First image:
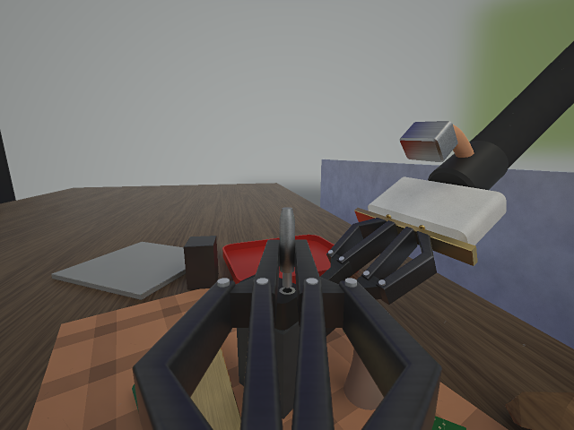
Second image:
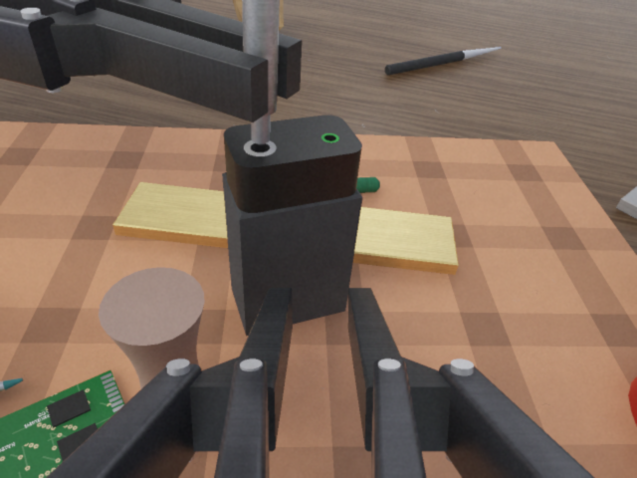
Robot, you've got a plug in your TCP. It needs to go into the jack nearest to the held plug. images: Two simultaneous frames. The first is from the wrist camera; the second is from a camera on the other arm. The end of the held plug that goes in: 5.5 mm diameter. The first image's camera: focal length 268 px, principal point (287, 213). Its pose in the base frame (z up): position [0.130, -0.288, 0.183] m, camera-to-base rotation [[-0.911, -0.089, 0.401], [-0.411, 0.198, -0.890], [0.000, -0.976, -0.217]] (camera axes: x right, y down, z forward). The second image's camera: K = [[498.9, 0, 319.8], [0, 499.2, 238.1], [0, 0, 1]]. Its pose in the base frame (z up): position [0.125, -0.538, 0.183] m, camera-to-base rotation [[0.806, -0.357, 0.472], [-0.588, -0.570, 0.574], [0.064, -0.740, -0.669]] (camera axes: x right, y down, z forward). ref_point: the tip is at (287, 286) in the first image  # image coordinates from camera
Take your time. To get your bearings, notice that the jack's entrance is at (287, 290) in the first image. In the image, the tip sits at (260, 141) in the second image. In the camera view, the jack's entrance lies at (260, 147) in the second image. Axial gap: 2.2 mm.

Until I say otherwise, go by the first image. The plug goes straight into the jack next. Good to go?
Yes. It's lined up and straight, so guide it straight in.
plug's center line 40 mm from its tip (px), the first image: (287, 223)
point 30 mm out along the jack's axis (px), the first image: (287, 243)
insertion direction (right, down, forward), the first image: [0.00, 0.98, 0.22]
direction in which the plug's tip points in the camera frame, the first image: [0.00, 0.98, 0.20]
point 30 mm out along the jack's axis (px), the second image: (258, 49)
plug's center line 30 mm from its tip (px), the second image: (260, 41)
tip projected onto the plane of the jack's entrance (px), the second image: (260, 147)
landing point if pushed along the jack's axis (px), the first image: (287, 290)
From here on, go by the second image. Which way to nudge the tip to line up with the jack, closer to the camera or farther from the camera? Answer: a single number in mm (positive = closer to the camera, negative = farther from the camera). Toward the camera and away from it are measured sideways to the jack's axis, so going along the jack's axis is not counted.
0.0
